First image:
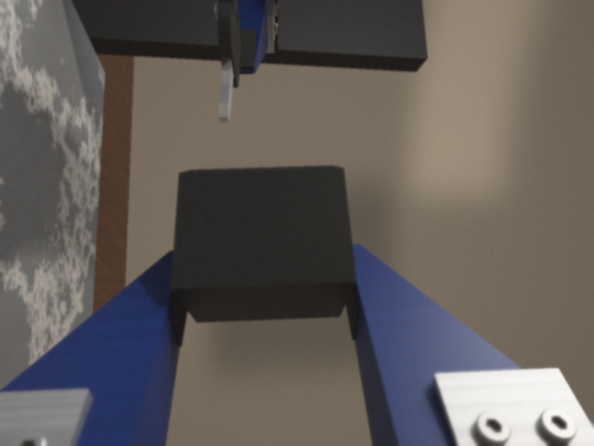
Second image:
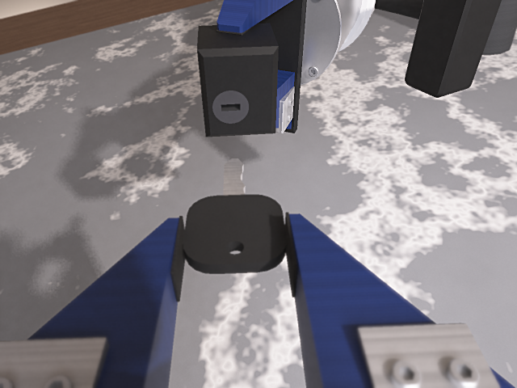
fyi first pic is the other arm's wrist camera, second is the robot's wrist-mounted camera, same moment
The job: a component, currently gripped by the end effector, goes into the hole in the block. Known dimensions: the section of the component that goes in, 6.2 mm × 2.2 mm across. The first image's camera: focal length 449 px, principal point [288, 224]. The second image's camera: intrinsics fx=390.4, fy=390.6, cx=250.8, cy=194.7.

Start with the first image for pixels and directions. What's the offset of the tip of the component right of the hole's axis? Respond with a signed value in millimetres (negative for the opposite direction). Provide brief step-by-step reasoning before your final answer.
Tip at [223, 119], hole at [248, 201]
Gap along the axis ≈ 22.9 mm
Pushed straight in, it lands at [222, 202]
Its miss has a component of 26.8 px left
Scale that way ≈ 4.51 px/mm
Offset = 26.8 / 4.51 = 5.9 mm
=> -5.9
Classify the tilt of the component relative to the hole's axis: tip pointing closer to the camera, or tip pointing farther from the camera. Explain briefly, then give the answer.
Tip at [223, 119]
30 mm back along its center line: [230, 35]
If it were straight, that would be at [225, 31]
The difference has a component of 3.7 px farther from the camera
At about 2.95 px/mm, that's 3.7 / 2.95 = 1.3 mm
Its back end leans asin(1.3 / 30) = 2° that way, so its tip points closer to the camera
=> closer
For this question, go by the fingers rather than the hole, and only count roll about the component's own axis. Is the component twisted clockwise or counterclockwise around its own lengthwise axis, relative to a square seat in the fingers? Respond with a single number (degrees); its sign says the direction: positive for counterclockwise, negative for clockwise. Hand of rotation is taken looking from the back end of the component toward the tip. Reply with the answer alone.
0
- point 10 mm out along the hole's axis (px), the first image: [248, 163]
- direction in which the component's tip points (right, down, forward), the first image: [0.01, 0.88, -0.47]
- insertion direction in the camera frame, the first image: [0.04, 0.90, -0.42]
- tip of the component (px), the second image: [234, 161]
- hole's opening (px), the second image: [230, 107]
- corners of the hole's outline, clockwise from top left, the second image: [221, 104], [240, 103], [240, 110], [221, 111]
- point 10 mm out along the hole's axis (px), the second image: [232, 122]
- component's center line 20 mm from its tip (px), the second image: [235, 204]
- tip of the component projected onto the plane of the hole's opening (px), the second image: [231, 123]
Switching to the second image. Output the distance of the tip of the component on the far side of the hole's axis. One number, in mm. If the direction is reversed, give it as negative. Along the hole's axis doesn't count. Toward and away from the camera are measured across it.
6.0
